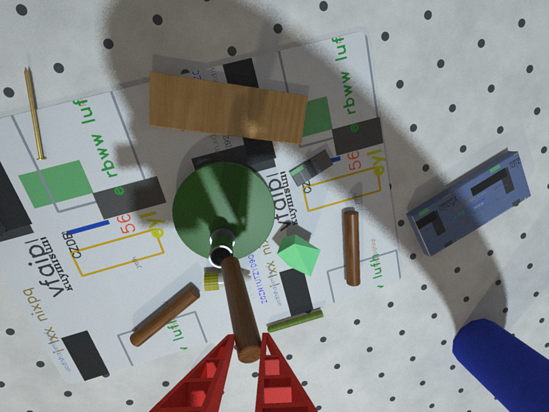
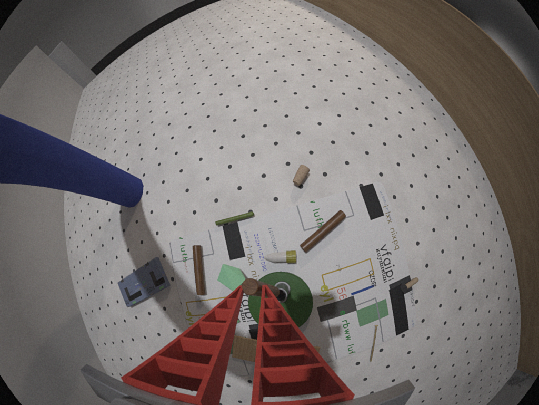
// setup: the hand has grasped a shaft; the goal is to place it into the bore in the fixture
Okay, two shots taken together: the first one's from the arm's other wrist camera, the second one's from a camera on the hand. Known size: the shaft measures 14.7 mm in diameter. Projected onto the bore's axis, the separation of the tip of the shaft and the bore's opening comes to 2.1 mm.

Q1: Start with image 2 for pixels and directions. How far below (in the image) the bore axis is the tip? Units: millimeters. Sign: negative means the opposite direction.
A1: -4.9

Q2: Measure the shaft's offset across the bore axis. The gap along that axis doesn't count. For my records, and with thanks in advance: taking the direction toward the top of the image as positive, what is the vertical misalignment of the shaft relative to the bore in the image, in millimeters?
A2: +4.9 mm

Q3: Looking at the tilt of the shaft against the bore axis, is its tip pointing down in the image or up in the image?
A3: down

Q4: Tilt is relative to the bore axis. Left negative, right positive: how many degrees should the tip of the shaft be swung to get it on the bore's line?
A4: -8°

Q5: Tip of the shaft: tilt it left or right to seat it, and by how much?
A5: Left by 8°
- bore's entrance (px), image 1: (221, 256)
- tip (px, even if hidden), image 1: (229, 263)
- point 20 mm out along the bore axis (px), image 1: (219, 268)
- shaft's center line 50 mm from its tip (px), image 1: (241, 312)
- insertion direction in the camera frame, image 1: [-0.14, -0.24, 0.96]
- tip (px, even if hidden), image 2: (273, 292)
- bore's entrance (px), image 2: (279, 295)
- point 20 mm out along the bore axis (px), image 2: (278, 299)
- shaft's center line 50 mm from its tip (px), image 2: (260, 289)
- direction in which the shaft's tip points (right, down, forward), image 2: [0.27, 0.47, 0.84]
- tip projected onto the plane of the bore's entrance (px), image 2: (273, 291)
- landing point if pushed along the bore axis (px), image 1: (230, 262)

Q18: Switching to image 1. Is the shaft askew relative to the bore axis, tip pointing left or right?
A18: left

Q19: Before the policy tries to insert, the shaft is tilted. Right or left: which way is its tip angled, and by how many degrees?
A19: Left, 10 degrees

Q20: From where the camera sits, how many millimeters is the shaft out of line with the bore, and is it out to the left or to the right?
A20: 7.3 mm, to the right

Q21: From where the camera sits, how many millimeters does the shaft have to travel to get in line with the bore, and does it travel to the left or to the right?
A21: 7.3 mm, to the left
